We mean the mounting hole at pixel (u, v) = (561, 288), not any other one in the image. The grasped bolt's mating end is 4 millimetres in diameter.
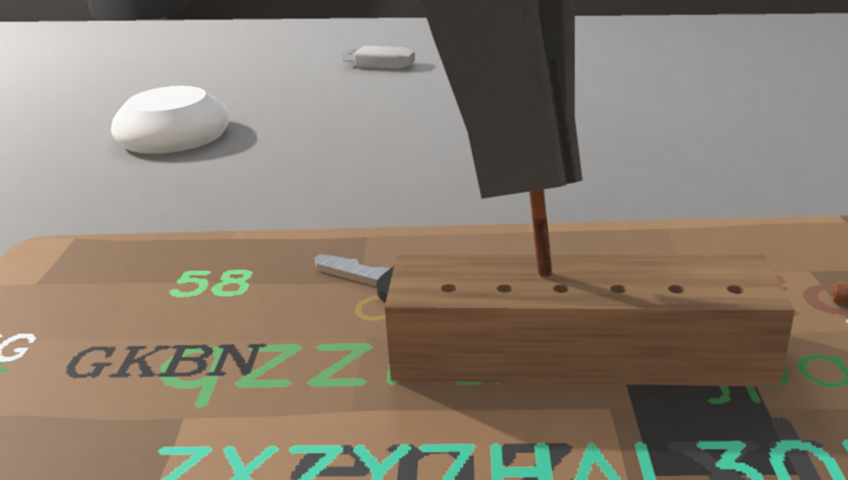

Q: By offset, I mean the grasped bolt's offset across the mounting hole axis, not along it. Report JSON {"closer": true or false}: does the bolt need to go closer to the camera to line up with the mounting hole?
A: {"closer": true}
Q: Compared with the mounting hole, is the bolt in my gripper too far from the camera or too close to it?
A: It's too far from the camera.
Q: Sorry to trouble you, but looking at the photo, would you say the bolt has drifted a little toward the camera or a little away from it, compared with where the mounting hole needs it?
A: away
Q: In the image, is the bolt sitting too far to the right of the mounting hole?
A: No
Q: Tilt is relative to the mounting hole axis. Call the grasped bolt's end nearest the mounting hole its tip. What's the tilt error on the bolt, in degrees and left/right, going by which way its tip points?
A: 6° right
